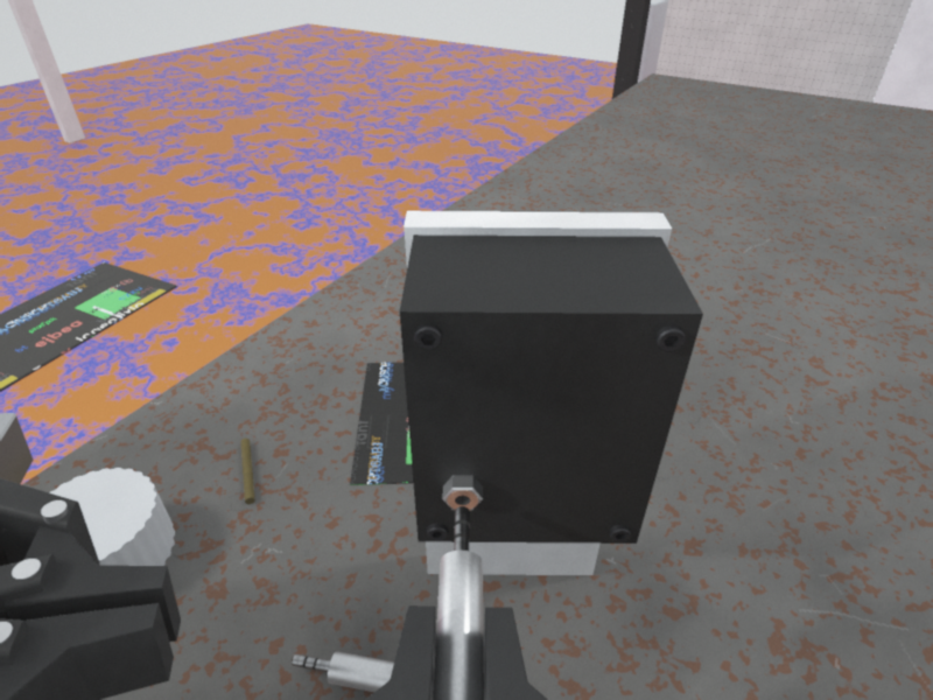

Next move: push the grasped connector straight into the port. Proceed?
Yes. It's lined up and straight, so push it straight in.
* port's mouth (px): [462, 500]
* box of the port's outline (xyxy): [454, 495, 470, 505]
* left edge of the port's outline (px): [454, 500]
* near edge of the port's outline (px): [462, 495]
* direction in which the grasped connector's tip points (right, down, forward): [0.01, -0.63, 0.78]
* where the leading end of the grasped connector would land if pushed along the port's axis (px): [462, 500]
